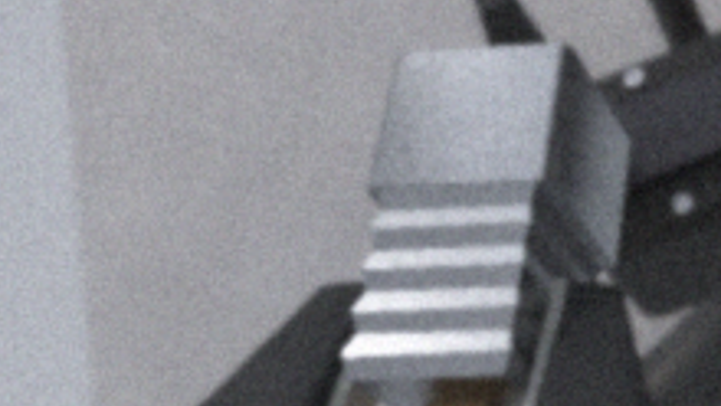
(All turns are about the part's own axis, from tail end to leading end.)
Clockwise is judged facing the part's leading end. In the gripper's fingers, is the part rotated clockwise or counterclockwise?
Clockwise
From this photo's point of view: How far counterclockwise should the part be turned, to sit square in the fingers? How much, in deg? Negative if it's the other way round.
-7
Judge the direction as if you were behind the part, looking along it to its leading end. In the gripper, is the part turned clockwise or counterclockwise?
Counterclockwise
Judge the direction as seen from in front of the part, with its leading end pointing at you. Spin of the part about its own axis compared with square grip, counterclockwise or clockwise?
Clockwise
